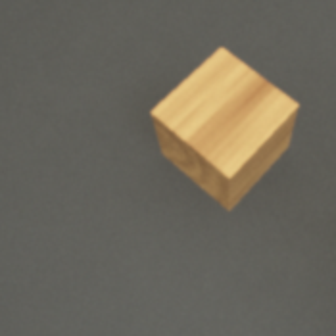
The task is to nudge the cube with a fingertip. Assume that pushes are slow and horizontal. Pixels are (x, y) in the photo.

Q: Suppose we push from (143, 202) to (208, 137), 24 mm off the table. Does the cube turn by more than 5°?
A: No.
